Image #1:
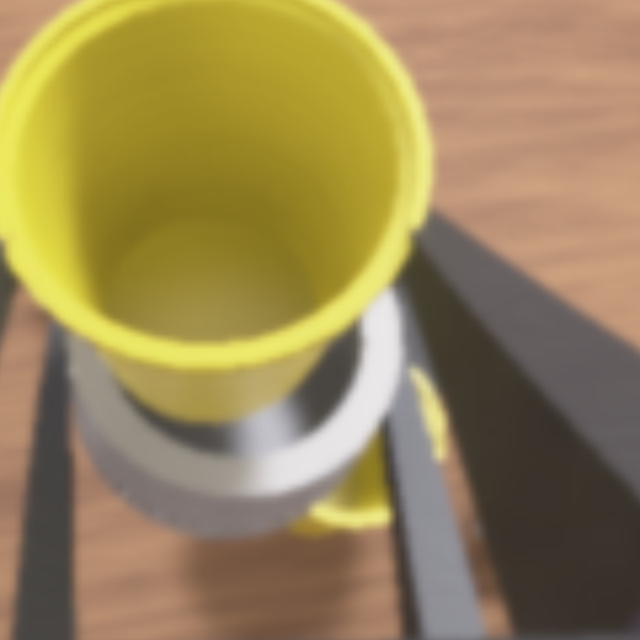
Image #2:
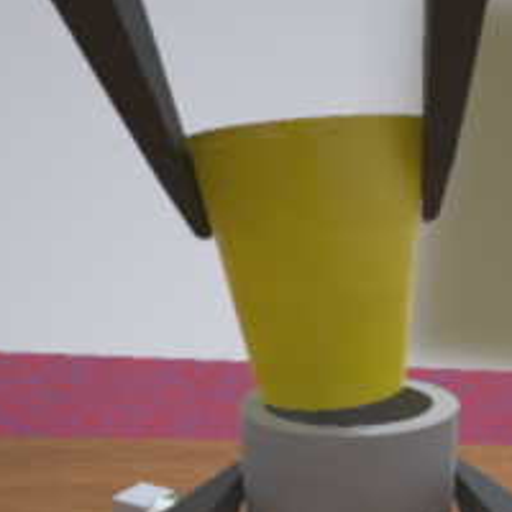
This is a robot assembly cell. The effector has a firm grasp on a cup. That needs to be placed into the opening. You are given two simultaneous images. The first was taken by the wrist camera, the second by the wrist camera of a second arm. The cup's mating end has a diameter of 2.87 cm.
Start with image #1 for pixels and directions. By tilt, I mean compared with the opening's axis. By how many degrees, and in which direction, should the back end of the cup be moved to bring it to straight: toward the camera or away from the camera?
2°, away from the camera
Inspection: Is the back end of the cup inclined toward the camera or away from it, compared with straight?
The back end is inclined 2° toward the camera.
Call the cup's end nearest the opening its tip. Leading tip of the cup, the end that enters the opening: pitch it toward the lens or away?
Toward the lens
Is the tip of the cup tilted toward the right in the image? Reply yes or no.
yes
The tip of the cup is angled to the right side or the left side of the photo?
It is angled to the right side.
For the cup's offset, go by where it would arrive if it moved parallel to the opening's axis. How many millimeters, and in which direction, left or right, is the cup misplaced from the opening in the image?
3.6 mm, left
